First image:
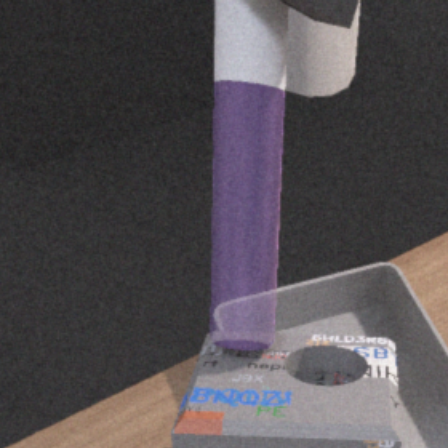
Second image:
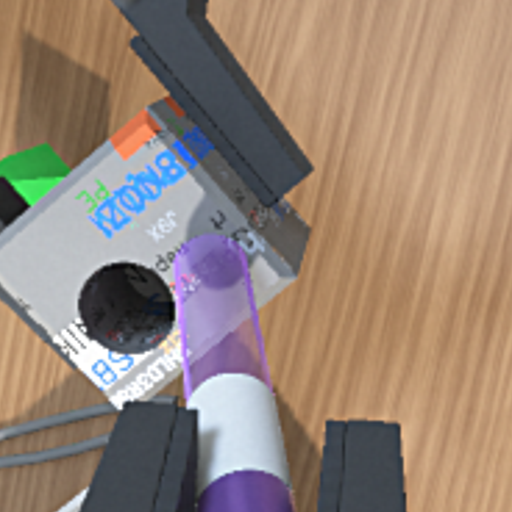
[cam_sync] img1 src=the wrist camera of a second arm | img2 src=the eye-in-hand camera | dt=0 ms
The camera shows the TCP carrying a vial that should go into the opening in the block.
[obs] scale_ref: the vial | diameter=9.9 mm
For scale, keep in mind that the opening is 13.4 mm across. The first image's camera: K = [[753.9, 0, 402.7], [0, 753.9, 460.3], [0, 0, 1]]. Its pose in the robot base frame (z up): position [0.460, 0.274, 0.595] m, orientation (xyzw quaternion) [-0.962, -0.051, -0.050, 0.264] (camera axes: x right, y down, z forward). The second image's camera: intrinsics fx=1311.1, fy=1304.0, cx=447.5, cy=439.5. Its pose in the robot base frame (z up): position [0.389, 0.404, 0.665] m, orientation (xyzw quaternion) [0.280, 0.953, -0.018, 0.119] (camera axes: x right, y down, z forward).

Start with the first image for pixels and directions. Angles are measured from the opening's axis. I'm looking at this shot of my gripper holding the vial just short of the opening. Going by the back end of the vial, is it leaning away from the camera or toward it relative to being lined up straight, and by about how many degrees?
Away from the camera, 18°
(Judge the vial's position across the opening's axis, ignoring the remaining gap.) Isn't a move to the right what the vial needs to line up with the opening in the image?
Yes
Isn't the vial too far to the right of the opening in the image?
No
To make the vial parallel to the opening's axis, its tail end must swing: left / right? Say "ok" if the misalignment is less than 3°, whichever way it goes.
left
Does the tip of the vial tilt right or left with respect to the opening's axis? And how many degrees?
left, 4°
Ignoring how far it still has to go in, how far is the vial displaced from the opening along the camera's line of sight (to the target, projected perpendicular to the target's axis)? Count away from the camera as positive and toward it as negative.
+3.7 mm
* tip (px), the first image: x=242, y=344
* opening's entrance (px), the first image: x=326, y=364
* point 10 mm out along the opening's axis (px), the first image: x=327, y=306
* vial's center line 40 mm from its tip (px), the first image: x=250, y=66
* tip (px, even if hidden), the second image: x=210, y=264
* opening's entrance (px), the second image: x=127, y=309
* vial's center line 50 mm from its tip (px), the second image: x=241, y=475
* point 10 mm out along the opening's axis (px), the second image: x=113, y=326
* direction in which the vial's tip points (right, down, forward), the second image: [-0.21, -0.56, 0.80]
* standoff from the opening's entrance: 1.5 mm
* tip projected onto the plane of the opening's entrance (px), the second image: x=211, y=261
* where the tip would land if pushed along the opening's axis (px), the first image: x=242, y=353
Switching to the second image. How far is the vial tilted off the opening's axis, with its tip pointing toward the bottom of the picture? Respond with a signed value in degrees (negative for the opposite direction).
-15
